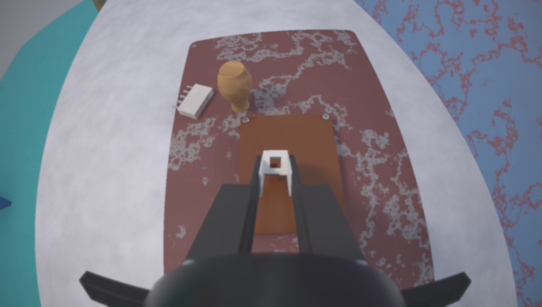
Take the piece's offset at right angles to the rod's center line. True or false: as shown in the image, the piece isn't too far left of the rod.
True
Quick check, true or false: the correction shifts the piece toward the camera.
True
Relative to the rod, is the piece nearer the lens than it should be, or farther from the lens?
Farther
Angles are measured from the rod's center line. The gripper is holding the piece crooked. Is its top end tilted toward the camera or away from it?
toward
